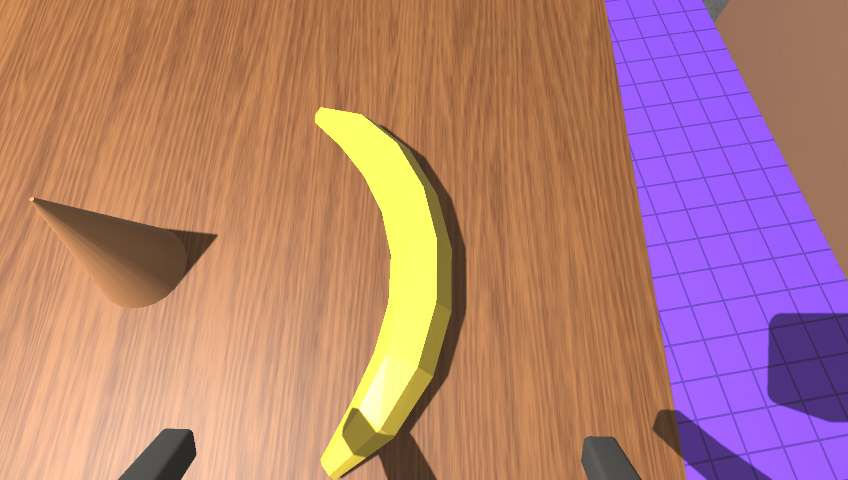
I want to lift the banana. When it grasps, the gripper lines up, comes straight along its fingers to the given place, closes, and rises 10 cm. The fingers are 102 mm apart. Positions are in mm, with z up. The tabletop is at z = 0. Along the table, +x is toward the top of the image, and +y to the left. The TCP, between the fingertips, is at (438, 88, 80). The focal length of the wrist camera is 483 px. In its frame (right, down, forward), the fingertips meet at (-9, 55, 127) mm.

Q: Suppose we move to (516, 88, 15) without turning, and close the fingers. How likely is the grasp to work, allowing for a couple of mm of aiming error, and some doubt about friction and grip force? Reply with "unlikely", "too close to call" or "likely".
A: too close to call
